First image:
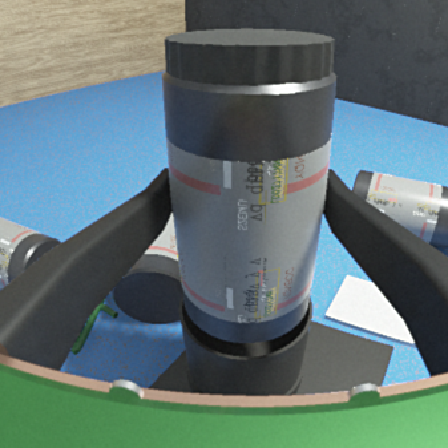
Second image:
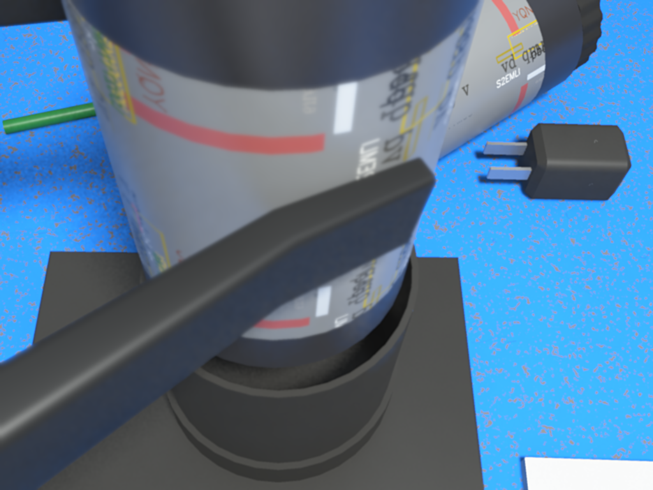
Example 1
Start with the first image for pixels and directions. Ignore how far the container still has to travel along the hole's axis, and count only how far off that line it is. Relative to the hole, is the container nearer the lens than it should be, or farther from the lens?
Nearer

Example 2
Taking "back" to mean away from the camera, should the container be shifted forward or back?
back
